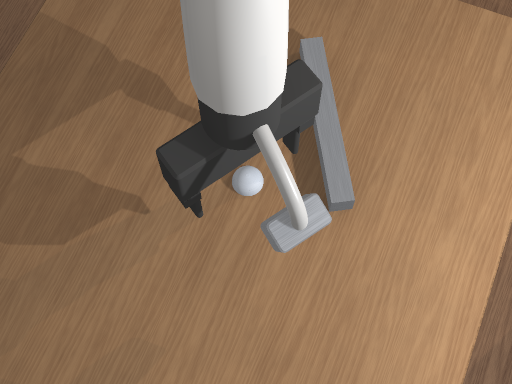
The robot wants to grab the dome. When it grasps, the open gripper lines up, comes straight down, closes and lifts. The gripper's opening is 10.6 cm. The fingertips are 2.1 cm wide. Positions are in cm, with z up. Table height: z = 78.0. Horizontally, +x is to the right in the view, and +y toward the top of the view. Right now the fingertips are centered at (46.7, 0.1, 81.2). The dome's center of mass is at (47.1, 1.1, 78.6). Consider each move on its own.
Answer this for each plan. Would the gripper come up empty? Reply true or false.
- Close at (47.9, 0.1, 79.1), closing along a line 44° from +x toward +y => true
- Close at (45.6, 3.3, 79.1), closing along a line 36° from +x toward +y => true
